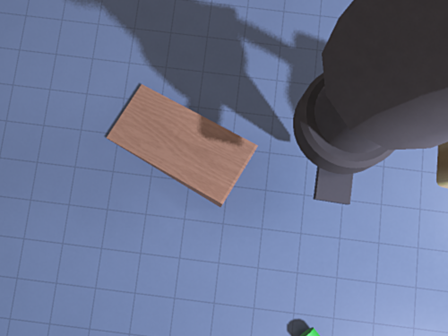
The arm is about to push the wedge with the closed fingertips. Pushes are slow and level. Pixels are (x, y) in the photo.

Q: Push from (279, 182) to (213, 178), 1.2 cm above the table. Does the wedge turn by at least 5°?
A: Yes
